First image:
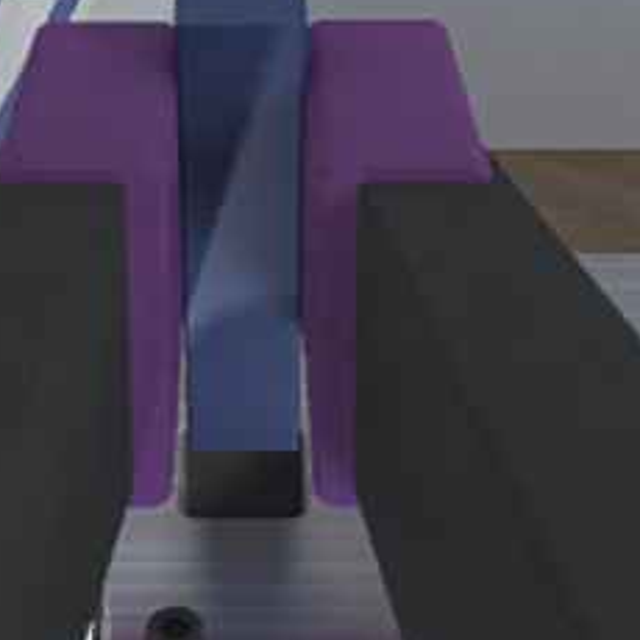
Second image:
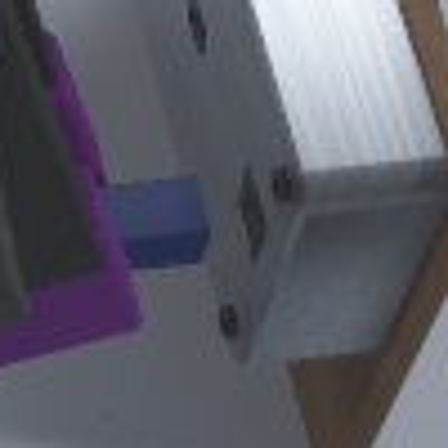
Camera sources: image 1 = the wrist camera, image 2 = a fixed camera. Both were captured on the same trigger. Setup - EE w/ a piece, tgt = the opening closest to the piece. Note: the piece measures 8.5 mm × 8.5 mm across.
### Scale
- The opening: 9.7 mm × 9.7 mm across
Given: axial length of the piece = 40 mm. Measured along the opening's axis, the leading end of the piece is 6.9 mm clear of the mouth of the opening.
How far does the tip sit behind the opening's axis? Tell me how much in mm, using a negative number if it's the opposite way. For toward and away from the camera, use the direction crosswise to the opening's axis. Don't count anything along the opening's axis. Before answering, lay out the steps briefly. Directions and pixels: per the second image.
The second image: tip at (198, 219), opening at (250, 214)
The first image: tip at (243, 409), opening at (243, 466)
Let g be the gap along the axis, d the offset away from the second image's camera, and s the offset downward in the second image
s ≈ -0.1 mm
In the second image it looks 6.6 mm out along the axis: 0.96 g + 0.28 d = 6.6
In the first image it looks 4.4 mm out along the axis: 0.65 g + 0.67 d + 0.35 s = 4.4
Solving: g = 6.9 mm, d = -0.1 mm
Answer: -0.1
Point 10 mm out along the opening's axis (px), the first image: (242, 379)
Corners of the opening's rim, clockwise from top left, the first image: (183, 421), (302, 420), (305, 514), (180, 515)
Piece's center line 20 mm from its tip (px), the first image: (241, 216)
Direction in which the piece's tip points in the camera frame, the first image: [0.01, 0.78, 0.62]
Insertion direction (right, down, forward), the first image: [0.01, 0.78, 0.62]
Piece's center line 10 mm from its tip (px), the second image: (122, 228)
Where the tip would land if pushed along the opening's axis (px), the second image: (250, 213)
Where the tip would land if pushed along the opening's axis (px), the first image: (243, 468)
